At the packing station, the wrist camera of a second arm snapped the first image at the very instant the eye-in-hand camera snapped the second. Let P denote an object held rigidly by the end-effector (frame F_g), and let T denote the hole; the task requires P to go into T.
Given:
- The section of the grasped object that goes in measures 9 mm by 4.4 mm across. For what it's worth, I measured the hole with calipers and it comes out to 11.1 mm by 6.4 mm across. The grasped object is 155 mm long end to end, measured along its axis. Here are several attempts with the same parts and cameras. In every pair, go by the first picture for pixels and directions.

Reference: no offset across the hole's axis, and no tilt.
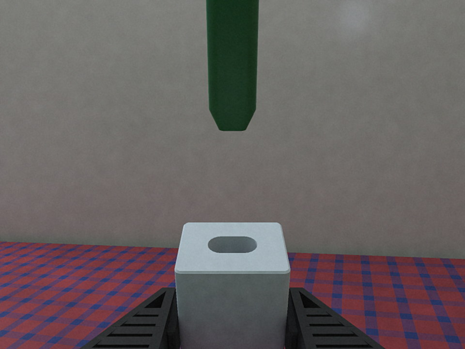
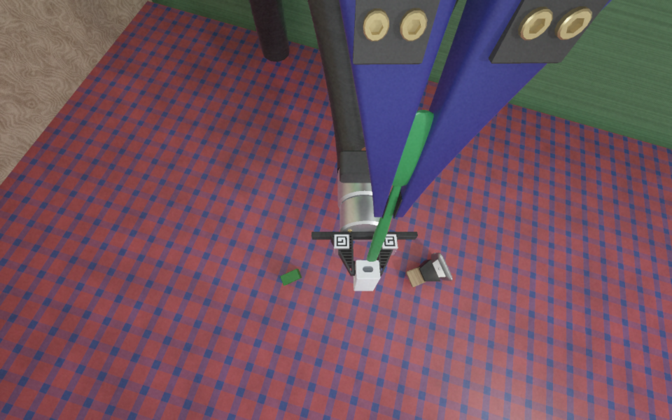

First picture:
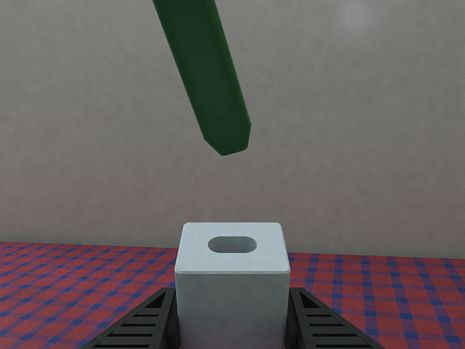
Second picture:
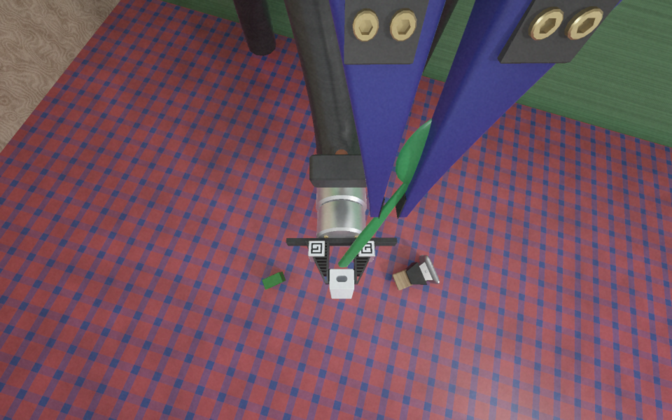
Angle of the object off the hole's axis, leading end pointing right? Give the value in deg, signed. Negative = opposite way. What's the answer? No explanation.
16.7

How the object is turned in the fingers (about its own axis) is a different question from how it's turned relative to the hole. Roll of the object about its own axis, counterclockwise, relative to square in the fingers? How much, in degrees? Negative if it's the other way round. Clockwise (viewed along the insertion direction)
0.8
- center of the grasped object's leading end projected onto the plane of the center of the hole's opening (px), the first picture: [233, 259]
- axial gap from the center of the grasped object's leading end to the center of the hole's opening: 24.9 mm

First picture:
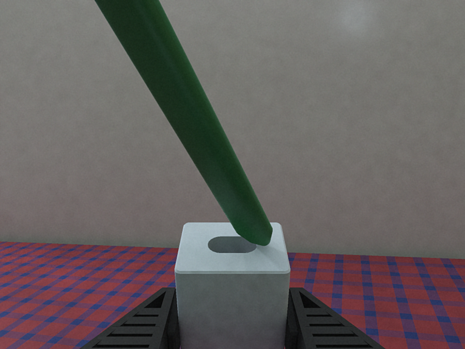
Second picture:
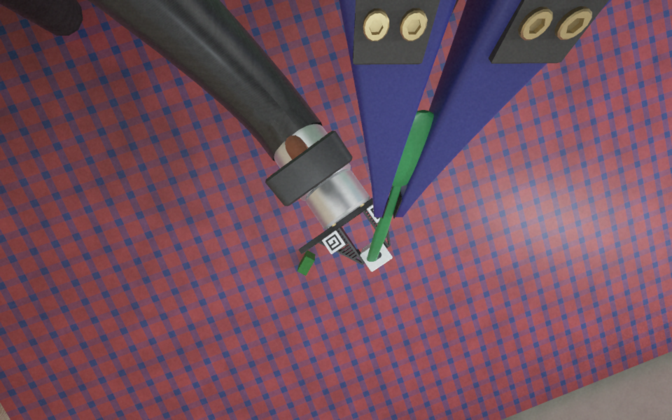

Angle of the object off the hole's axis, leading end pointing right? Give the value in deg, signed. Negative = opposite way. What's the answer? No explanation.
20.0

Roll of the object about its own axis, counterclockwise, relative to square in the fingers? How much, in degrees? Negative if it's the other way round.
0.0
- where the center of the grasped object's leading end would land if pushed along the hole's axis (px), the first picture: [259, 243]
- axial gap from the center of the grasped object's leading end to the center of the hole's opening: 1.0 mm

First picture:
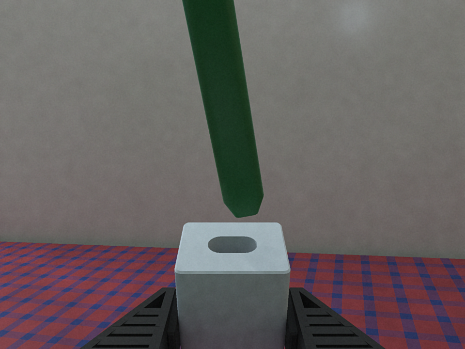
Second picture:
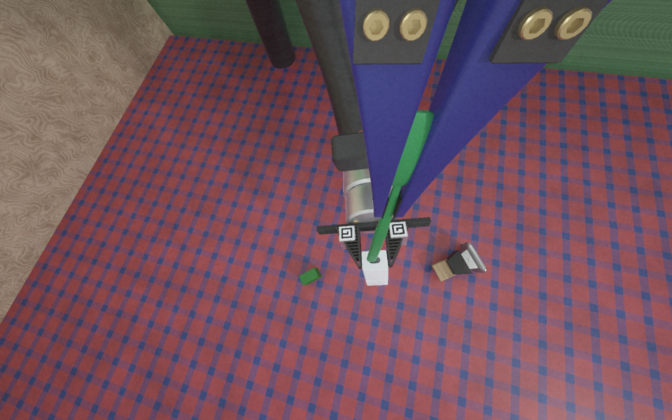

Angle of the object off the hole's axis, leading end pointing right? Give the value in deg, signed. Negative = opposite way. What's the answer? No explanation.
9.7

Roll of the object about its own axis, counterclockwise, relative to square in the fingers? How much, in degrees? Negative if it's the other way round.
3.3
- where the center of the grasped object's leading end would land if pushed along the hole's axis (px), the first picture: [245, 238]
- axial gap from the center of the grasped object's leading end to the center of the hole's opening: 6.5 mm
